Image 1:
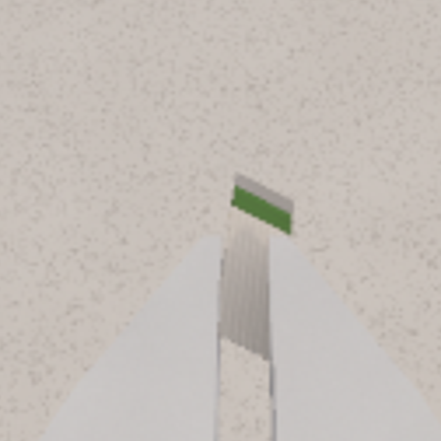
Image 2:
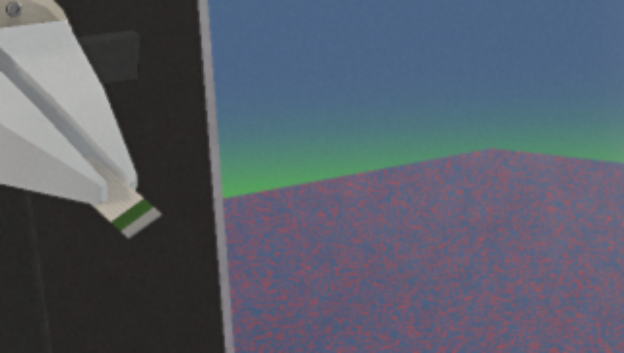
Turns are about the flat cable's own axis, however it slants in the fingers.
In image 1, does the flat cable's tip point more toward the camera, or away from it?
away
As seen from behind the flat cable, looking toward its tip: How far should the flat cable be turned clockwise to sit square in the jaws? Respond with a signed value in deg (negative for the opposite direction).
-30
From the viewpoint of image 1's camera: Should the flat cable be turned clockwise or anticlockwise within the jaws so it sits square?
anticlockwise
